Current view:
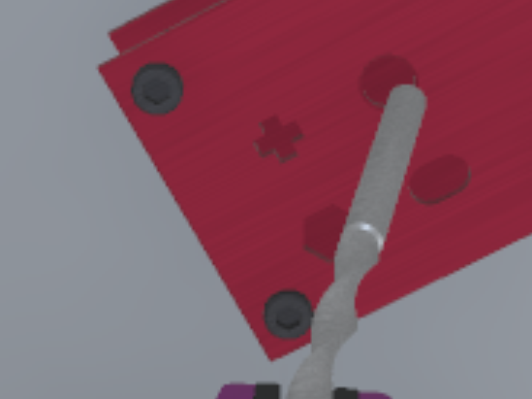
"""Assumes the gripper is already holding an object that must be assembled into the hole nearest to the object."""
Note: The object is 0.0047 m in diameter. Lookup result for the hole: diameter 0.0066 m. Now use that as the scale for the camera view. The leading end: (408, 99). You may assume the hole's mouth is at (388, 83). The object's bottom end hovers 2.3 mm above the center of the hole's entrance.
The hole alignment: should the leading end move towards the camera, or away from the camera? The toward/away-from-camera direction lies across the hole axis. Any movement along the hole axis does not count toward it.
Towards
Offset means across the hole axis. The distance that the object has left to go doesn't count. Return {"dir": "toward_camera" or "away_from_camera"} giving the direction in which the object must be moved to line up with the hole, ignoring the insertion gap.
{"dir": "toward_camera"}
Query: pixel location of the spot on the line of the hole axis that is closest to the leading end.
(389, 88)
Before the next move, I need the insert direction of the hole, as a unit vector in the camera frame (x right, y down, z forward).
[-0.03, -0.33, 0.94]
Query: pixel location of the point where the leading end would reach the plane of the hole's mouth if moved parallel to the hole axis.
(406, 93)
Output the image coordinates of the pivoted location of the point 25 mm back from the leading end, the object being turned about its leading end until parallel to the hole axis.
(428, 165)
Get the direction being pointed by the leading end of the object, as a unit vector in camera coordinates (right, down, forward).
[0.22, -0.55, 0.81]
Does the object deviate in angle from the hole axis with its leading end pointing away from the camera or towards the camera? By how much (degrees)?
10° towards
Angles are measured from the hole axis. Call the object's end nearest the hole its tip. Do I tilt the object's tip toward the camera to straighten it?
No.
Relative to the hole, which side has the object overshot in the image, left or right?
Right
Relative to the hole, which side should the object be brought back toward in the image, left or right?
Left
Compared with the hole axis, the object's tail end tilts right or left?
Left
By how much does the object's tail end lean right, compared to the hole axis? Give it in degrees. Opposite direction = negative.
-18
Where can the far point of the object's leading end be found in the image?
(412, 111)
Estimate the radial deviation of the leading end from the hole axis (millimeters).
3
